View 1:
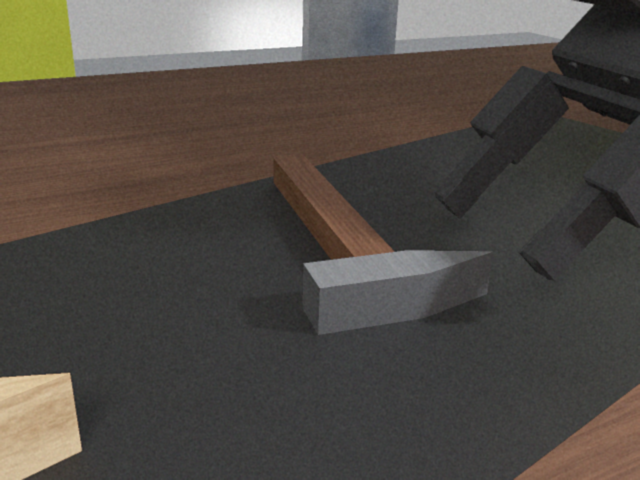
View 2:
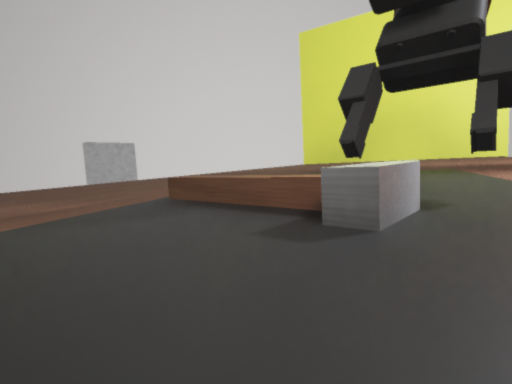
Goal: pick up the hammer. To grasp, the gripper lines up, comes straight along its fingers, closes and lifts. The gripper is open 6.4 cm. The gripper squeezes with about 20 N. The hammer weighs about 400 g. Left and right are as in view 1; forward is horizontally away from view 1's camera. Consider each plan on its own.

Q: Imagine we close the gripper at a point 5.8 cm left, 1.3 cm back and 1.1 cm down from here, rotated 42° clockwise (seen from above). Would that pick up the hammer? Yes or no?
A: No

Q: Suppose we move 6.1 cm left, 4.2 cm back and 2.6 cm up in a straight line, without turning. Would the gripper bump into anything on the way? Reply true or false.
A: false
